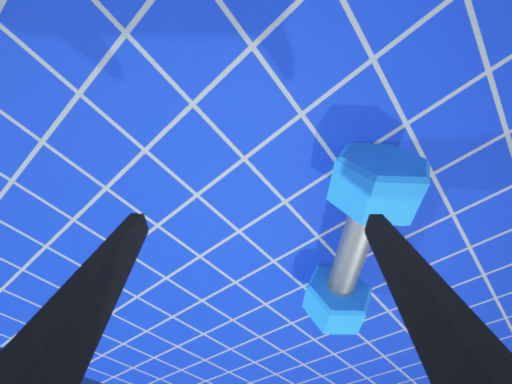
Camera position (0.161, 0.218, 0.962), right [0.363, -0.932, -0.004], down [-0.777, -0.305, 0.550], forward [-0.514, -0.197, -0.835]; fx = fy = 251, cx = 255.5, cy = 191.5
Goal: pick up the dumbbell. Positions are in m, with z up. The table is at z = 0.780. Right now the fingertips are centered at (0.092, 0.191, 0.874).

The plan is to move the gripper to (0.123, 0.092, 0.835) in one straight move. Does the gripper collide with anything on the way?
No.

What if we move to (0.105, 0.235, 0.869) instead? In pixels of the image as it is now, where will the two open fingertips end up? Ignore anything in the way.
(44, 161) and (289, 162)

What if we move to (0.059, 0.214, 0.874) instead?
(89, 253) and (288, 254)

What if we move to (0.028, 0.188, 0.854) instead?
(147, 272) and (300, 273)

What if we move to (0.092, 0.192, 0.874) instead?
(144, 220) and (364, 221)

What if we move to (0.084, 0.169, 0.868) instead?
(190, 236) and (388, 237)

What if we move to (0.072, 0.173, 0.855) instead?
(185, 233) and (360, 234)

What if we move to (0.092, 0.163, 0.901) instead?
(192, 285) and (450, 286)
